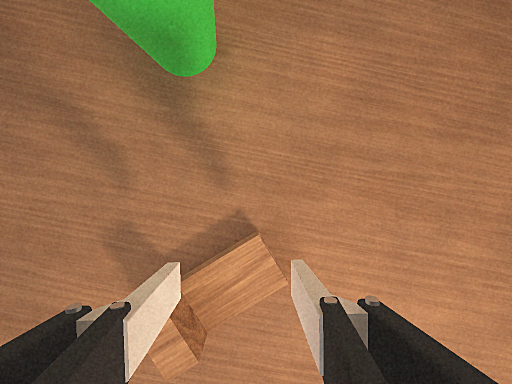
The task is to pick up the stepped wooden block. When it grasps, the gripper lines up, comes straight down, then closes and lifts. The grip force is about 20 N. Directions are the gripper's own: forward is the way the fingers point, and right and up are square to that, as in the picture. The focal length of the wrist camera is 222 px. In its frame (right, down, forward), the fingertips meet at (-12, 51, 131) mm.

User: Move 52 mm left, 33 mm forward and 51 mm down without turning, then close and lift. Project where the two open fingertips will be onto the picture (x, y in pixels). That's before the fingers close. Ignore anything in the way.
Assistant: (125, 331) and (214, 329)

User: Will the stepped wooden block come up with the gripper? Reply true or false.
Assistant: true
